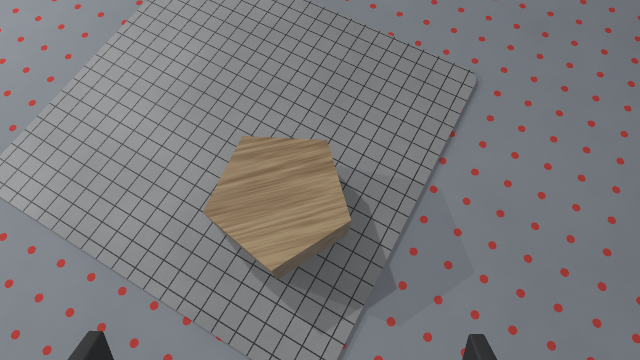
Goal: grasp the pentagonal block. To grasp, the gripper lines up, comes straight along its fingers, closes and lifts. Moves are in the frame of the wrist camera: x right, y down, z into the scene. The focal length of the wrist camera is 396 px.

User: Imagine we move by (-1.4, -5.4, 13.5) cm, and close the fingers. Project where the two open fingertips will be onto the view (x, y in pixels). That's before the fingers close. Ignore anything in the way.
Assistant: (204, 168) and (361, 168)

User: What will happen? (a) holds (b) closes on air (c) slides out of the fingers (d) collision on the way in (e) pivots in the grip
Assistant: a

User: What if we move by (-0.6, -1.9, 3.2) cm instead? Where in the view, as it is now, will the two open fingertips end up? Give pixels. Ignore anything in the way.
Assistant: (140, 259) and (412, 260)
